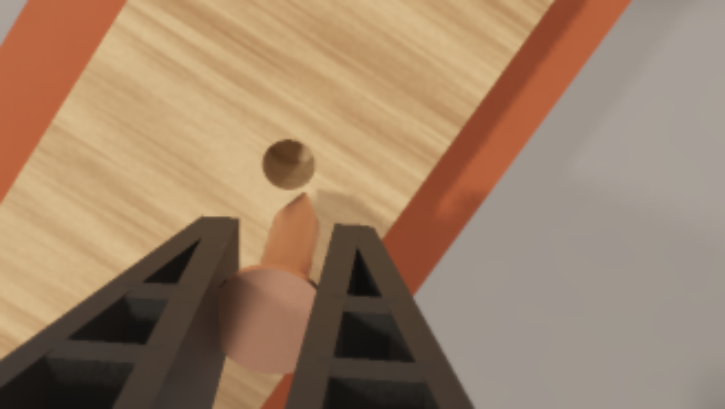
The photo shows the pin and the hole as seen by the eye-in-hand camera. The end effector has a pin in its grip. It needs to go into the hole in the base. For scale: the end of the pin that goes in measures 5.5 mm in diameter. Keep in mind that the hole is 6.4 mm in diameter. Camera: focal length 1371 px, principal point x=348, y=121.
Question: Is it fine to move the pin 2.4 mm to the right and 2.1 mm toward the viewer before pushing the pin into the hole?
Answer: Not yet. That move goes the wrong way. Tilt the pin's rear end 3 degrees to the right and 6 degrees toward the viewer, pivoting on its tip. Move the pin 2.4 mm to the left and 2.1 mm toward the viewer. Then slide it straight in.

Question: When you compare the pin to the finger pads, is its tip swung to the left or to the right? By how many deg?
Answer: 0 degrees
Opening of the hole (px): x=288, y=164
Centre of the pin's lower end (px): x=304, y=195
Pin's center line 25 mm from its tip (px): x=275, y=302
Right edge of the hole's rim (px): x=315, y=169
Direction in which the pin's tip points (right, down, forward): [0.09, -0.39, 0.92]
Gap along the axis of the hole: 3.7 mm
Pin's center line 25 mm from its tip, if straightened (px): x=291, y=281
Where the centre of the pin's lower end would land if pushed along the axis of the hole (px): x=306, y=184
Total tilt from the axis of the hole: 7 degrees
